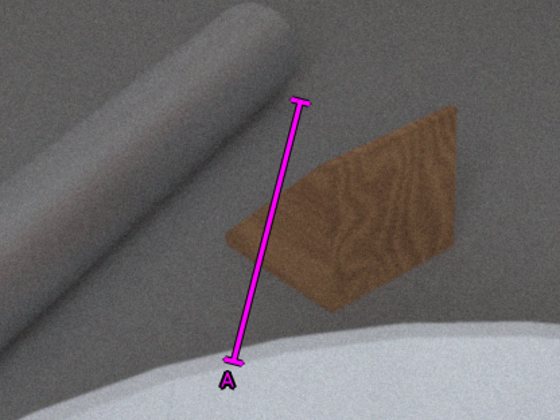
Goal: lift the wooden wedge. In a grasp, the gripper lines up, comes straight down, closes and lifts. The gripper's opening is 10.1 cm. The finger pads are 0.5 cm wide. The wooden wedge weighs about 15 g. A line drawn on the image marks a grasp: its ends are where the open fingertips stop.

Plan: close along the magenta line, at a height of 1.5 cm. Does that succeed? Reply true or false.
false
